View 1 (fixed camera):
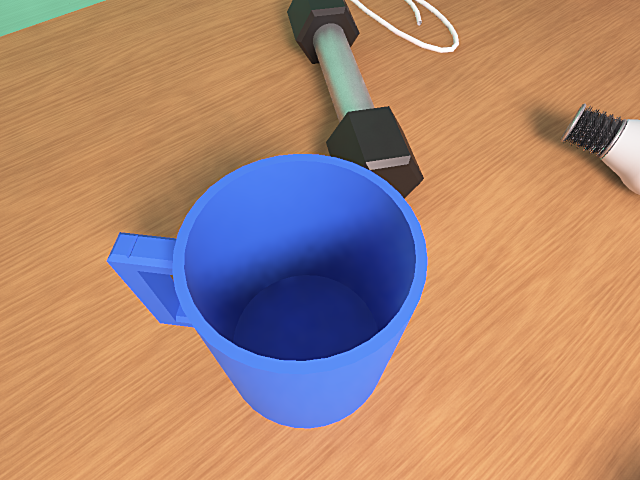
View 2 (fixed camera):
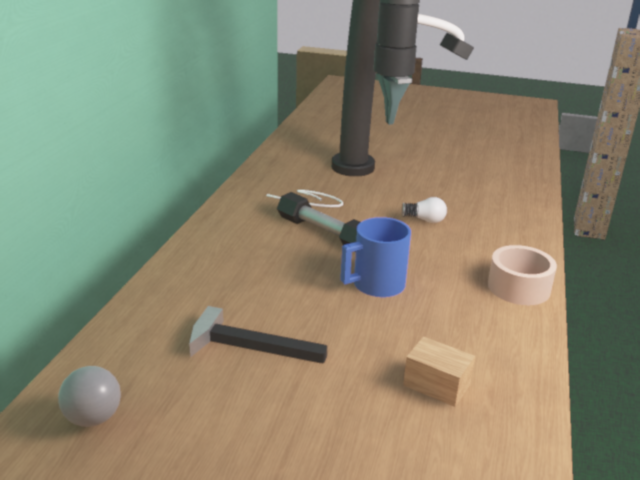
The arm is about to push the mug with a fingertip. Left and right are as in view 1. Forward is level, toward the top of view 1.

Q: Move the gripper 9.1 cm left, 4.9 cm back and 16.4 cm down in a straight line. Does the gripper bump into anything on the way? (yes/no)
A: yes
